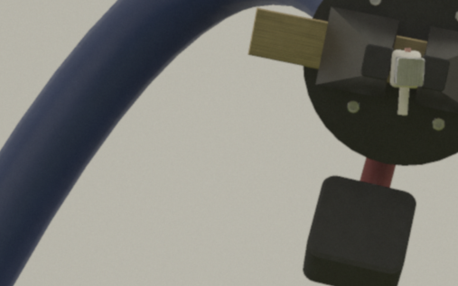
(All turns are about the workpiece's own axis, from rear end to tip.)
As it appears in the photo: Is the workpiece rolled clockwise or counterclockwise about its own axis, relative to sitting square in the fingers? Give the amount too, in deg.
8.0 degrees counterclockwise
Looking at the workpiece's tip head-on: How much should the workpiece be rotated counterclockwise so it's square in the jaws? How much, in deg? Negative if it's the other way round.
-8.0
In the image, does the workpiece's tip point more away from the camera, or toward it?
toward
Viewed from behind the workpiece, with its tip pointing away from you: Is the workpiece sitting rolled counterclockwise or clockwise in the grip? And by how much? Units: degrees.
8.0 degrees clockwise
